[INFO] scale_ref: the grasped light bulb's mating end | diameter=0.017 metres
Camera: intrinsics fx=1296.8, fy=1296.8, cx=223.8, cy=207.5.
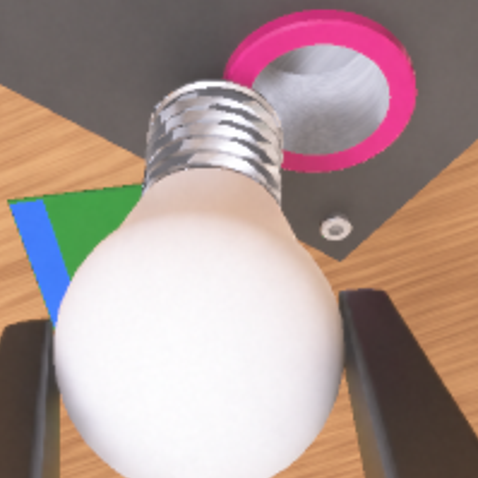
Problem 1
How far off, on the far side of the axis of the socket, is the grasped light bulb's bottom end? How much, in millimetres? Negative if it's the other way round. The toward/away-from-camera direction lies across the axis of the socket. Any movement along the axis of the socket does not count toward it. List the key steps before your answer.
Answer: Leading end at (216, 128), socket at (318, 102)
Gap along the axis ≈ 2.2 mm
Pushed straight in, it lands at (216, 117)
Its miss has a component of 8.9 px farther from the camera
Scale that way ≈ 6.17 px/mm
Offset = 8.9 / 6.17 = 1.4 mm
=> 1.4
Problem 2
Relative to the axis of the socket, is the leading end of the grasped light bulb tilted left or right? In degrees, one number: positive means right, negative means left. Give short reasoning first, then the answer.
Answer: Leading end at (216, 128)
50 mm back along its center line: (190, 458)
If it were straight, that would be at (221, 458)
The difference has a component of 30.1 px left
At about 10.26 px/mm, that's 30.1 / 10.26 = 2.9 mm
Its rear end leans asin(2.9 / 50) = 3° that way, so its leading end points right
=> 3
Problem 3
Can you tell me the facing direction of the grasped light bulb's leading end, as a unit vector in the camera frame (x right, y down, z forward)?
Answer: [0.05, -0.69, 0.72]
